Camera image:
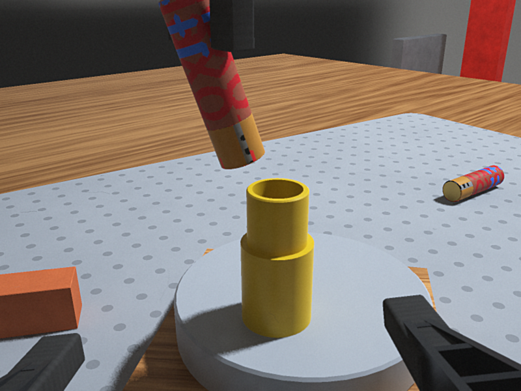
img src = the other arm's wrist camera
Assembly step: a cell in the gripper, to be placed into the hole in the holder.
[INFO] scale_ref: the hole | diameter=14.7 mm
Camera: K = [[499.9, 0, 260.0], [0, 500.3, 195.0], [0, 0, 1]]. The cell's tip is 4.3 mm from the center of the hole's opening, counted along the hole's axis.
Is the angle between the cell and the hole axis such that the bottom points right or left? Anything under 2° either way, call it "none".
right
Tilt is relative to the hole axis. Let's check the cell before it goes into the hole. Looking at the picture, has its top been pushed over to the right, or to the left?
Left
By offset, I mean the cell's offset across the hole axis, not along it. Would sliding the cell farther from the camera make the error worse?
Yes
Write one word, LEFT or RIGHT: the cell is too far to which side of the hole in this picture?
LEFT
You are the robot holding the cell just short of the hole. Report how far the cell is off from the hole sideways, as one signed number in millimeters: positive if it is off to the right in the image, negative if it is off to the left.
-10 mm
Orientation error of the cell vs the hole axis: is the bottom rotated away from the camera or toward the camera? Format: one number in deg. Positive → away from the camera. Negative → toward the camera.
0
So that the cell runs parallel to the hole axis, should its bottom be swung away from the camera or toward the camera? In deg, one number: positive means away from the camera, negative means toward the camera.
0
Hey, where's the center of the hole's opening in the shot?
[277, 188]
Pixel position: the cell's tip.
[243, 159]
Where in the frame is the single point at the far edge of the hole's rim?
[276, 179]
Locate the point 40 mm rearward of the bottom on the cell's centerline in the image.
[195, 29]
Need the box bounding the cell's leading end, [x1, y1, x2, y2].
[221, 150, 265, 170]
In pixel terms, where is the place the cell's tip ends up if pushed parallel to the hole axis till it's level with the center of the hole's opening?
[243, 173]
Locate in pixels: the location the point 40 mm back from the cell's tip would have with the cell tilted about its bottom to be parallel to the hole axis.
[240, 21]
